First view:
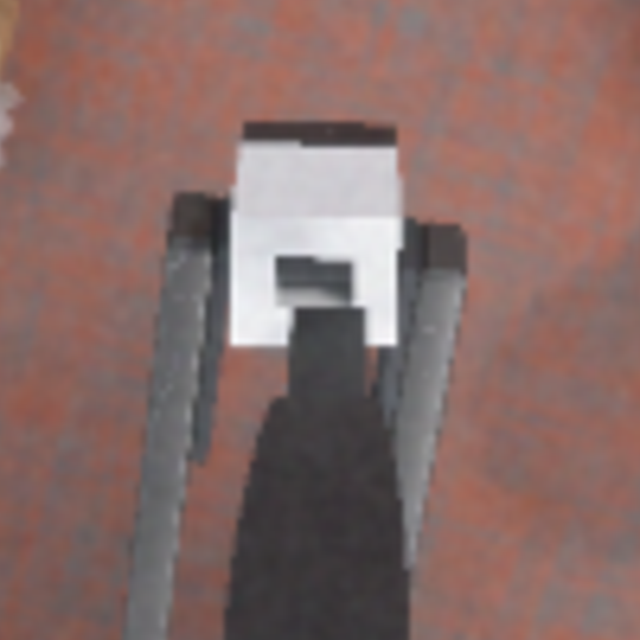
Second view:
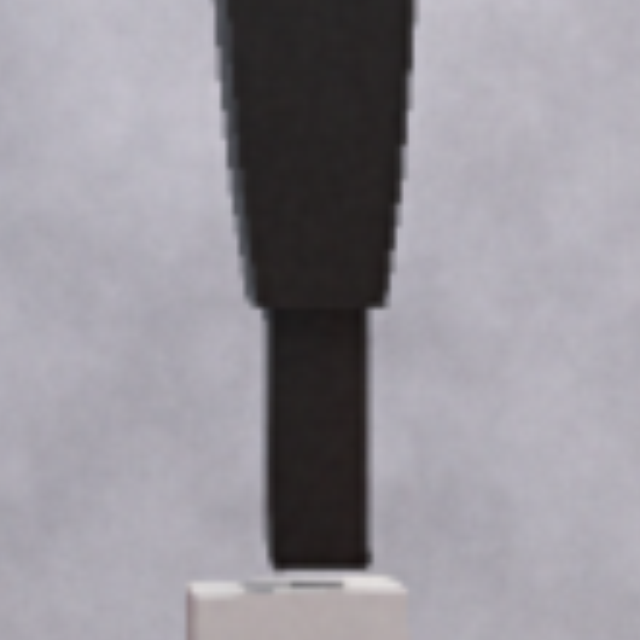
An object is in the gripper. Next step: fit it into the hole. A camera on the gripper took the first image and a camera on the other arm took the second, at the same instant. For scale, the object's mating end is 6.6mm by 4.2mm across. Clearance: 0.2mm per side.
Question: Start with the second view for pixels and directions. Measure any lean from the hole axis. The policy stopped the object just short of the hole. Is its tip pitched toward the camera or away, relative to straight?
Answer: Its tip is pitched away from the camera.
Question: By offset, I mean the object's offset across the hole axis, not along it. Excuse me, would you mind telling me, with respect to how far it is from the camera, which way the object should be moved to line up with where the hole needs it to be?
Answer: Farther from the camera
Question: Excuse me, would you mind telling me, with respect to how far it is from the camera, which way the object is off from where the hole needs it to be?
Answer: Too near the camera
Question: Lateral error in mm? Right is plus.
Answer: 1.7 mm
